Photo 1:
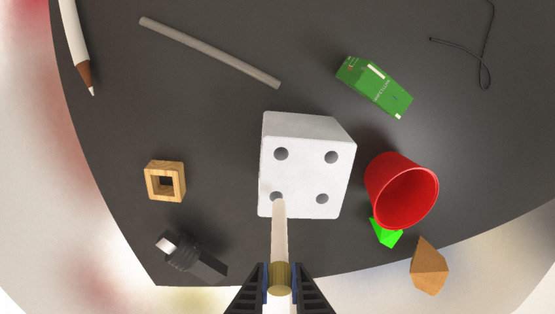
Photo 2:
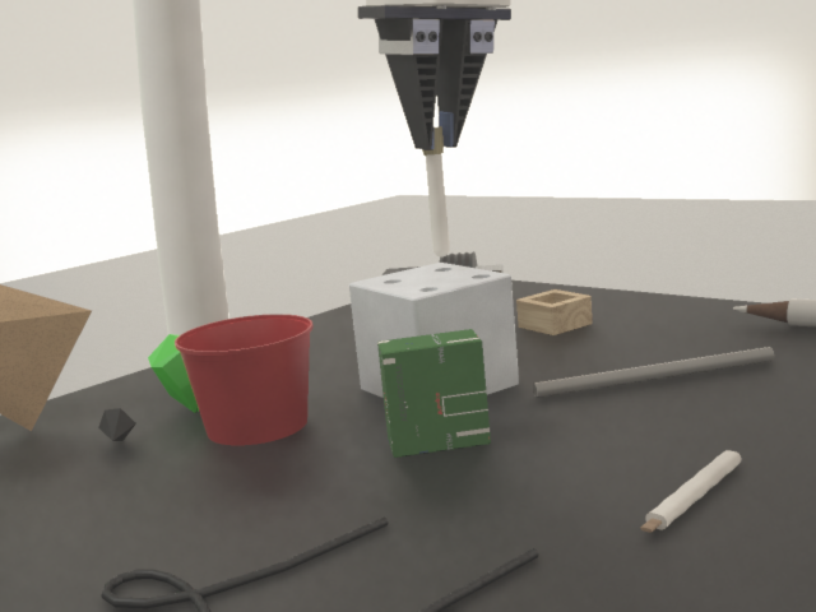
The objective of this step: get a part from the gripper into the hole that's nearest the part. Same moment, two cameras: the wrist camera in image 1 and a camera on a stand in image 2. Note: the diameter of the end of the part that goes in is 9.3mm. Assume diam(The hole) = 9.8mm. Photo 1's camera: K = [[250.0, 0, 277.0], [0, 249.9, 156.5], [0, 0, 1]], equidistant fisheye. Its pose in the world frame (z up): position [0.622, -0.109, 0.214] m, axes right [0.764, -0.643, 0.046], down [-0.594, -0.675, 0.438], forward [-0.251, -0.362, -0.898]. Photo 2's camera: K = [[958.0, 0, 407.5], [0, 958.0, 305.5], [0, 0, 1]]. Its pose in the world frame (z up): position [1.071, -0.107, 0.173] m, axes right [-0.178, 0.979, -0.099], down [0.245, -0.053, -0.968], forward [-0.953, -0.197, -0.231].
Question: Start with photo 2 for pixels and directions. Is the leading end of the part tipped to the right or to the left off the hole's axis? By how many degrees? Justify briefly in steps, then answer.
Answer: Leading end at (441, 256)
50 mm back along its center line: (434, 164)
If it were straight, that would be at (433, 164)
The difference has a component of 0.8 px to the right
At about 1.87 px/mm, that's 0.8 / 1.87 = 0.4 mm
Its back end leans asin(0.4 / 50) = 0° that way
Answer: 0°
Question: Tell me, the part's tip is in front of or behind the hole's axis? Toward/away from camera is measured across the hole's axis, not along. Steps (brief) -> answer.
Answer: Photo 2: leading end at (441, 256), hole at (443, 269)
Photo 1: leading end at (279, 200), hole at (276, 196)
Let g be the gap along the axis, d the offset away from photo 2's camera, and s the offset to the right in photo 2
s ≈ 0.0 mm
In photo 2 it looks 7.0 mm out along the axis: 0.98 g + 0.2 d = 7.0
In photo 1 it looks 1.8 mm across the axis (right is positive): -0.69 d - 0.72 s = 1.8
Solving: g = 7.7 mm, d = -2.6 mm
Answer: in front
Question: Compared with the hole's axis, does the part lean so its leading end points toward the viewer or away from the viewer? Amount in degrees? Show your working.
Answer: If it were straight, the part would be seen about 79° from end-on
It's seen about 83° from end-on
Its back end leans 83 - 79 = 4° away from the viewer, so its leading end points toward the viewer
Answer: toward, 4°
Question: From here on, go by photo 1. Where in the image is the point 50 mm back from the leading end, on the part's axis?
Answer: (279, 259)
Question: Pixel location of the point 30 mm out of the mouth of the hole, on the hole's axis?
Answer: (278, 225)
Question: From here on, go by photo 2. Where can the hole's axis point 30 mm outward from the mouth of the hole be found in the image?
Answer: (438, 215)
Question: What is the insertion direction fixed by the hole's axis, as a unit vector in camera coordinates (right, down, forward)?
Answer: [0.10, 0.97, 0.23]
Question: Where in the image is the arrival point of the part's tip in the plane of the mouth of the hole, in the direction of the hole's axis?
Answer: (443, 270)
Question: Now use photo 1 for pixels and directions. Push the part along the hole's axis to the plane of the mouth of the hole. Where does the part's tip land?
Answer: (278, 194)
